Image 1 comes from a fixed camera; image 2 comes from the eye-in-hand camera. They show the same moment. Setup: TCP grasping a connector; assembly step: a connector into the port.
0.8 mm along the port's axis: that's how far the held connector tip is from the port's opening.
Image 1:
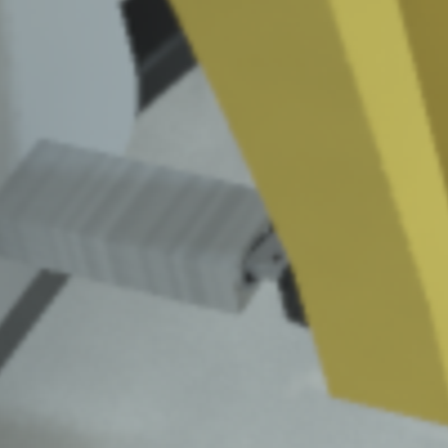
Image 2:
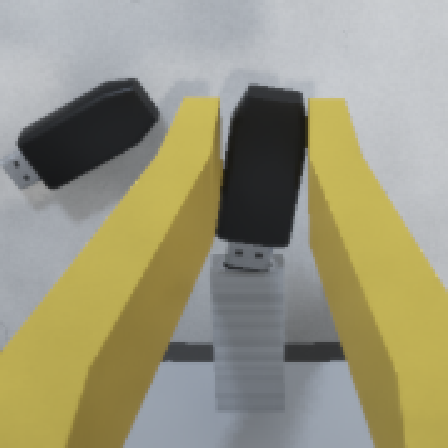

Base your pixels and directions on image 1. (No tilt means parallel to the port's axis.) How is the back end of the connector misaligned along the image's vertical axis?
Tilted down
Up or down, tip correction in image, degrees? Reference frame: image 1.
Down 6.2°
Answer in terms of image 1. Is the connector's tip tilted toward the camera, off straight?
No.
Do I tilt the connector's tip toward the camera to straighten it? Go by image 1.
Yes.
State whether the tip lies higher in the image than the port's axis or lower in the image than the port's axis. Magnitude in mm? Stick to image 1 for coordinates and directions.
Higher, 1 mm
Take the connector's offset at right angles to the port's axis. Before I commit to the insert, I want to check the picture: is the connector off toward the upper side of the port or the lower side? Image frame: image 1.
It's off toward the upper side in the picture.
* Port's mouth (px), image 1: (261, 254)
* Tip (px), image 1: (264, 247)
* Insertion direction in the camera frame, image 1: [-0.94, -0.21, 0.26]
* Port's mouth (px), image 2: (247, 264)
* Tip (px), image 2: (247, 265)
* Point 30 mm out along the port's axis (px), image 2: (243, 119)
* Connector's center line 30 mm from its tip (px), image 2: (270, 121)
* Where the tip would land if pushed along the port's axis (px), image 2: (247, 268)
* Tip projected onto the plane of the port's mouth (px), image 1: (259, 245)
